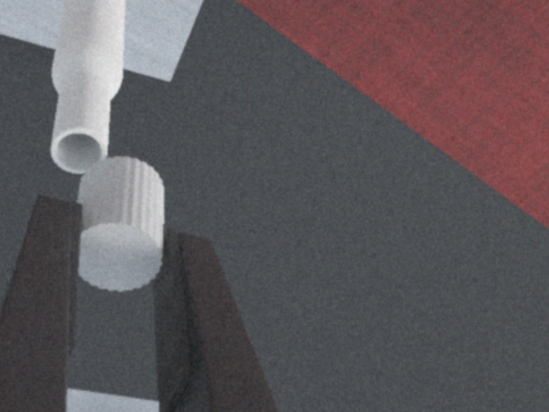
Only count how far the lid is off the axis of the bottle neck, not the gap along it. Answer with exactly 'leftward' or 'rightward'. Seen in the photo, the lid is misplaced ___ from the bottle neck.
rightward
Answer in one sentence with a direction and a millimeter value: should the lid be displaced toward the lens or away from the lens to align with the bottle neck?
It should be displaced 8.4 mm toward the lens.
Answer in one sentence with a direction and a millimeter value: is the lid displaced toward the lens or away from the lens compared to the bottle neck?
It is displaced 8.4 mm away from the lens.
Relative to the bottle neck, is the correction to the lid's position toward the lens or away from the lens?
Toward the lens
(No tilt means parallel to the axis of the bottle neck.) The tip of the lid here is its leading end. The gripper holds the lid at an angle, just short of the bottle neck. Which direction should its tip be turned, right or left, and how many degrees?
Left, 2 degrees
